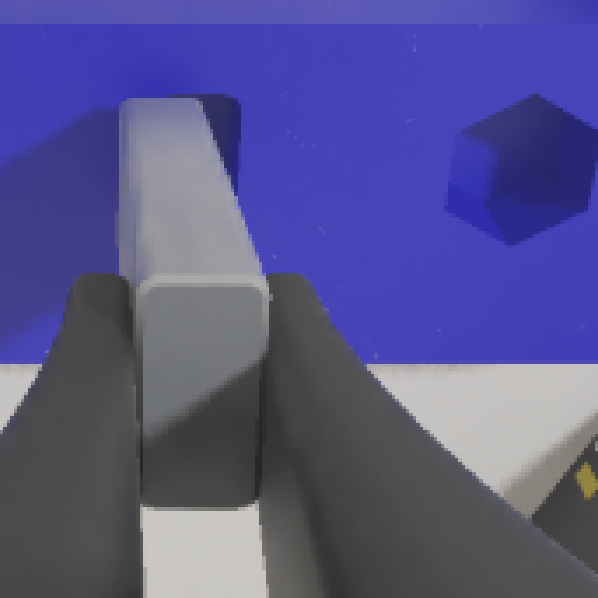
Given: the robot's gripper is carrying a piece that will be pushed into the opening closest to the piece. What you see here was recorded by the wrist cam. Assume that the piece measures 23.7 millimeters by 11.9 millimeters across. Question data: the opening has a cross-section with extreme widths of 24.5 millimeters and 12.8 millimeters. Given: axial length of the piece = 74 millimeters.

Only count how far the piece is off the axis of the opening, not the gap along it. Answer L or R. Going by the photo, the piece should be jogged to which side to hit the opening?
R
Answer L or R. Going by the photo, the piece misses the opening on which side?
L
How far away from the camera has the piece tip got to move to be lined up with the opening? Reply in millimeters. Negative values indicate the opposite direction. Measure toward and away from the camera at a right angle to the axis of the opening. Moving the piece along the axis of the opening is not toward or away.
3
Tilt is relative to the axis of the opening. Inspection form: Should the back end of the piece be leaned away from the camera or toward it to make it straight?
The back end should be leaned 8° away from the camera.
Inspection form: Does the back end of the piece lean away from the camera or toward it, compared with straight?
The back end leans 8° toward the camera.
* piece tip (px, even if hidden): (159, 178)
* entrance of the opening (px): (195, 172)
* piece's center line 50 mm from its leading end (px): (183, 304)
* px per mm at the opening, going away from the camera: 6.1
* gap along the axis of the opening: 8 mm
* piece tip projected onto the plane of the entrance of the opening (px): (157, 157)
